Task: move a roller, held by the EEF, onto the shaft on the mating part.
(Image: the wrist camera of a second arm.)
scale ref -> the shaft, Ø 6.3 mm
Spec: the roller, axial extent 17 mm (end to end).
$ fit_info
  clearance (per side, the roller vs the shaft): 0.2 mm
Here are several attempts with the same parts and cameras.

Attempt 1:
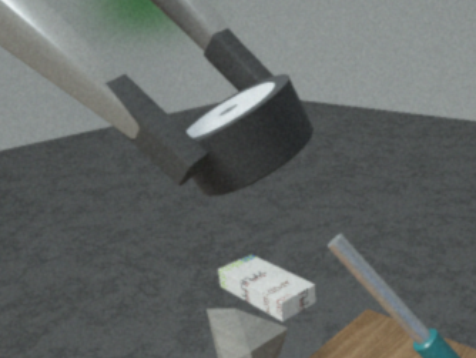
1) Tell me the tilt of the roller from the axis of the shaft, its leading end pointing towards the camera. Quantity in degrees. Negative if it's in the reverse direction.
-17

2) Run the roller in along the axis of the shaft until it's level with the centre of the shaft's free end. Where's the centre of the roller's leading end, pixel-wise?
[331, 240]

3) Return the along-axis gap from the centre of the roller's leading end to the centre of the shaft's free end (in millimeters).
35.1

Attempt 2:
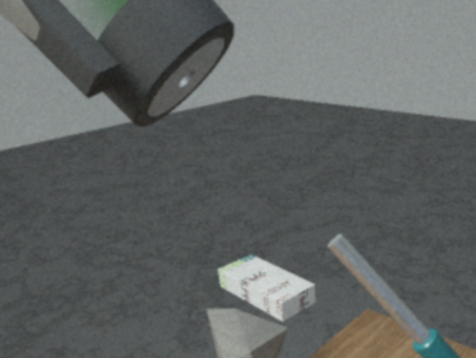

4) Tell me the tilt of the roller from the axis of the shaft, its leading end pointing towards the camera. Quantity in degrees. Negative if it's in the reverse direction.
0

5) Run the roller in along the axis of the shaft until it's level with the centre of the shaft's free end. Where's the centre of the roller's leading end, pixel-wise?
[334, 240]

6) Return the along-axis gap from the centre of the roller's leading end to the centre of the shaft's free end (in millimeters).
64.7

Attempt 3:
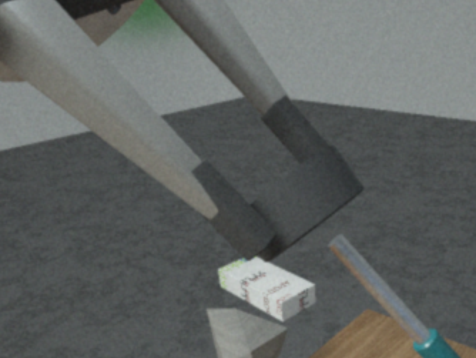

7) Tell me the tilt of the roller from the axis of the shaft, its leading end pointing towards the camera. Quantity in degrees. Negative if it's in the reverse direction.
8

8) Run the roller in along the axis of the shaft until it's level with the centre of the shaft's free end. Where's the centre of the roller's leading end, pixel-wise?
[330, 243]

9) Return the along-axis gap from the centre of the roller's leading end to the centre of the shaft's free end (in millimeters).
7.5

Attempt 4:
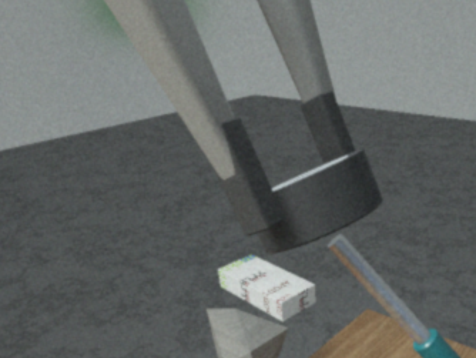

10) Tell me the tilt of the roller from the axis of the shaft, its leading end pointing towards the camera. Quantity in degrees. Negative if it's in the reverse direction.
1

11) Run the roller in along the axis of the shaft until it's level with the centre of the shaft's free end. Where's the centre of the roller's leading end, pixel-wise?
[337, 241]

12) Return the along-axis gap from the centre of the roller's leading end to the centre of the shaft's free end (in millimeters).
6.5

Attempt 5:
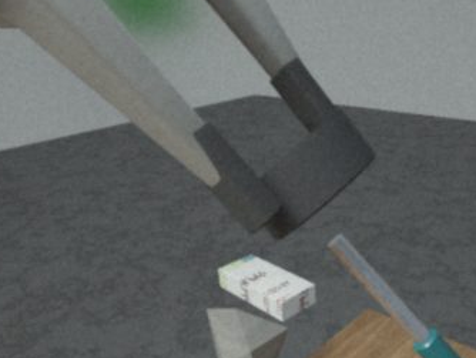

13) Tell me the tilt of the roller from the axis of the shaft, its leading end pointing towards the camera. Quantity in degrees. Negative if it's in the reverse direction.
3

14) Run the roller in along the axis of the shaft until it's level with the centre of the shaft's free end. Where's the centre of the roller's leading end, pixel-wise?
[352, 228]

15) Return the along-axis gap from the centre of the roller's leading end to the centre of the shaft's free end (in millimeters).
12.7
